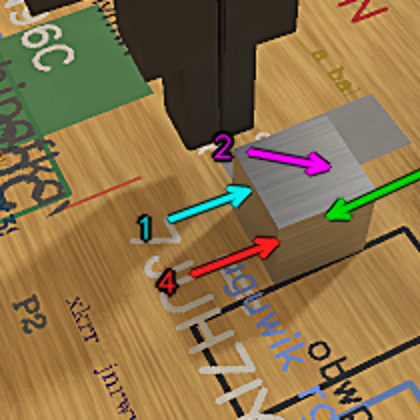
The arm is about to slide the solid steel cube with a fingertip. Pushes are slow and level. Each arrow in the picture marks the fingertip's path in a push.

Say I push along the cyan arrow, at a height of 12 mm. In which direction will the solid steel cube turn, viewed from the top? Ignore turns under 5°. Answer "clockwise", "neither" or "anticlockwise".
clockwise
